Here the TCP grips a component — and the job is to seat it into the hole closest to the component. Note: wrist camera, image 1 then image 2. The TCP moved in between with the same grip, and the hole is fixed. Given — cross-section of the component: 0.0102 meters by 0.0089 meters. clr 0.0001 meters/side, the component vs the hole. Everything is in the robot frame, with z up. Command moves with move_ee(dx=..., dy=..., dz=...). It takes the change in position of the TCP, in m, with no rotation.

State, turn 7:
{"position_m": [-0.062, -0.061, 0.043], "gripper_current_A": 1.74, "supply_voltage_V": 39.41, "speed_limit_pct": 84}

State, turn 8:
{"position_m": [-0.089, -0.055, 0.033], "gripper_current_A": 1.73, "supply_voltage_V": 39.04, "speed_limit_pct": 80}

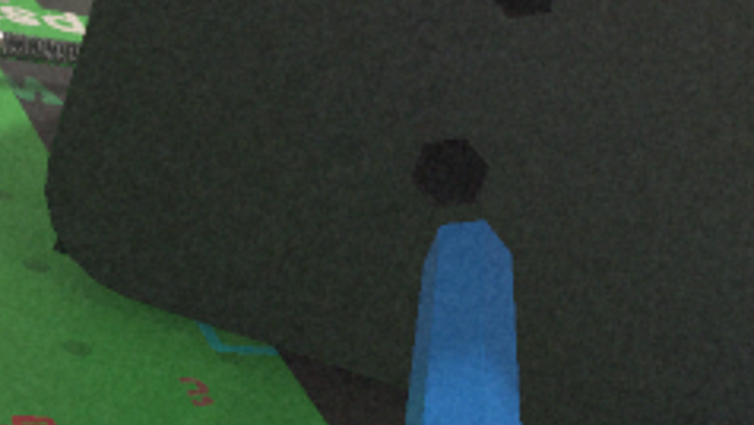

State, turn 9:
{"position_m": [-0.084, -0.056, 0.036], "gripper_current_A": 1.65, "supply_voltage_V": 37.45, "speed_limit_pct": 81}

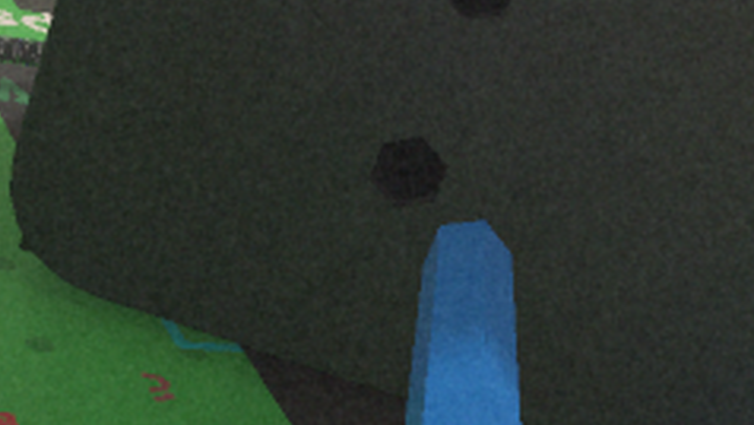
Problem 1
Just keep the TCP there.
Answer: move_ee(dx=0.000, dy=0.000, dz=0.000)
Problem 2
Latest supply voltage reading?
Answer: 37.45 V
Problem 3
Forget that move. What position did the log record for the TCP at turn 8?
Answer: [-0.089, -0.055, 0.033]
